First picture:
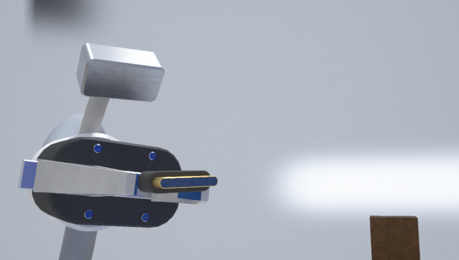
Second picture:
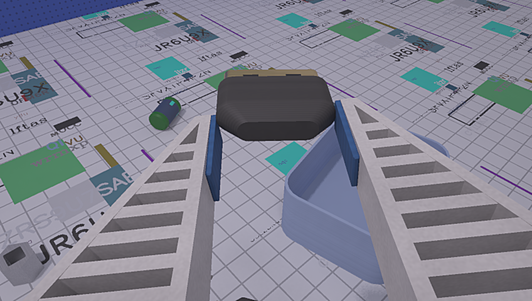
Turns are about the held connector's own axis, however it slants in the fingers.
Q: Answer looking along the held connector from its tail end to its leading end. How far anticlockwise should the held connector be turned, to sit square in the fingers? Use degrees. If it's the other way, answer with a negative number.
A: 7.5
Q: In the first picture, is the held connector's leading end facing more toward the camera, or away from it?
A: toward
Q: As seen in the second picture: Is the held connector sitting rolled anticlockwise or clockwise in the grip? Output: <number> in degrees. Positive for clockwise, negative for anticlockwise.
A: 7.5
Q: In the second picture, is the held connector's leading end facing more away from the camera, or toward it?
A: away
